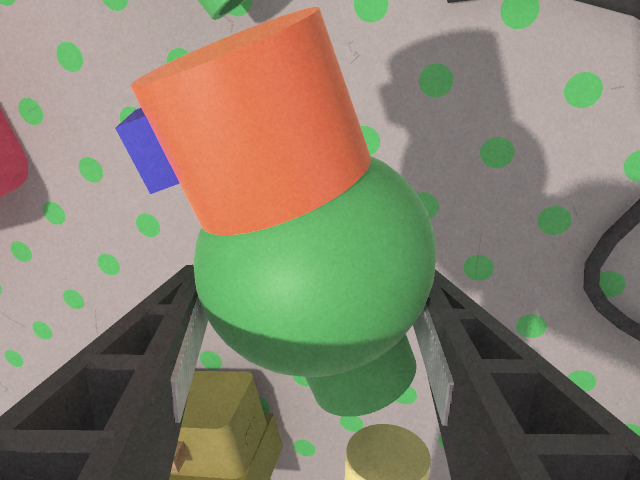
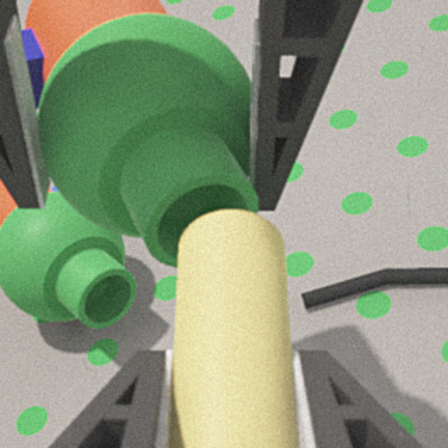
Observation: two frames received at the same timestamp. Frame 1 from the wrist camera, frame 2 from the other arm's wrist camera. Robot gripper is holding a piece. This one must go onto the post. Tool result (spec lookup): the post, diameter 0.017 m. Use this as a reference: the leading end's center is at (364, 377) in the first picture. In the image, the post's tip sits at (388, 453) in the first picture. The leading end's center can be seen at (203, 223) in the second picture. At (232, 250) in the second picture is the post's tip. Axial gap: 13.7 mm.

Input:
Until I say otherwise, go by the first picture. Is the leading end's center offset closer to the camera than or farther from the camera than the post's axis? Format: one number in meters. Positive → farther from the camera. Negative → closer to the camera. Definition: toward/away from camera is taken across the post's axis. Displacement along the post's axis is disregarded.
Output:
0.006

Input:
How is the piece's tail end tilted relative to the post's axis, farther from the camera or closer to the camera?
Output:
Closer

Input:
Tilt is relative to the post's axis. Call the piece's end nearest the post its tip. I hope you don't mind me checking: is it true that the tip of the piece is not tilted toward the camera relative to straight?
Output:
Yes
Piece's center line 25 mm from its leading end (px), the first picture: (322, 276)
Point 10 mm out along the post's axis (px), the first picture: (392, 415)
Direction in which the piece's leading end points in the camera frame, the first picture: [0.35, 0.84, 0.41]
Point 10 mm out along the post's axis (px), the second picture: (231, 208)
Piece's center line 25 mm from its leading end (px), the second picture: (157, 141)
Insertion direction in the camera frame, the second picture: [0.01, 0.77, -0.64]
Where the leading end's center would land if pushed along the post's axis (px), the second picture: (201, 279)
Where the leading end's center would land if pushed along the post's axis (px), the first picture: (360, 429)

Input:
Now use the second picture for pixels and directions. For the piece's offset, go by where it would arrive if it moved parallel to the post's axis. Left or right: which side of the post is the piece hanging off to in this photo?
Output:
left

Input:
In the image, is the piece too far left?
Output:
Yes
